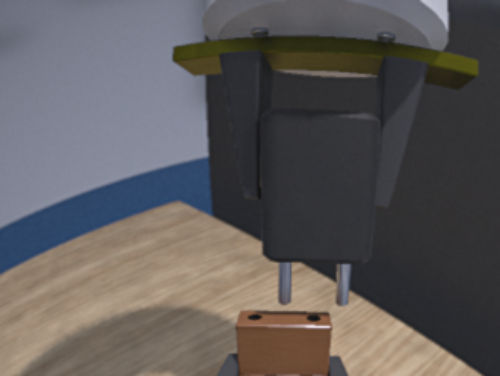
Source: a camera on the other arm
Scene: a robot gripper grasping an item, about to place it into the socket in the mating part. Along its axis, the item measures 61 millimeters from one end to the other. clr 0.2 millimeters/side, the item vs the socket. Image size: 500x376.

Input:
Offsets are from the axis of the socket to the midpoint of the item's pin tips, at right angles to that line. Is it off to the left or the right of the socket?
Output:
right
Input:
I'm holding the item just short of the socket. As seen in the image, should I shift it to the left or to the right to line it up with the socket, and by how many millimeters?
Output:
To the left, 9.3 mm
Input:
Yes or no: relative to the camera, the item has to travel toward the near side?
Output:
Yes
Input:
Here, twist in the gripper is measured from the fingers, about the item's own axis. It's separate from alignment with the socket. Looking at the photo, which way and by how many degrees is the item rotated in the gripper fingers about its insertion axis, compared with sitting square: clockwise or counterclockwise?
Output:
counterclockwise, 6.7°
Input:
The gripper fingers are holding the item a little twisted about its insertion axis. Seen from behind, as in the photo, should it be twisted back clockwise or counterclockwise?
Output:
Clockwise
